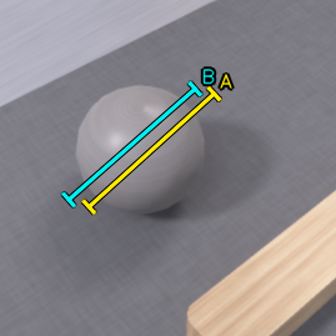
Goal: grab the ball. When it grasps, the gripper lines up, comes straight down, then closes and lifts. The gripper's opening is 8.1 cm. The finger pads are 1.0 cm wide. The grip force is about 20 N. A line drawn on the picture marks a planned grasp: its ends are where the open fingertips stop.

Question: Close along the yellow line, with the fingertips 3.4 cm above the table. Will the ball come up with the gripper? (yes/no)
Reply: yes
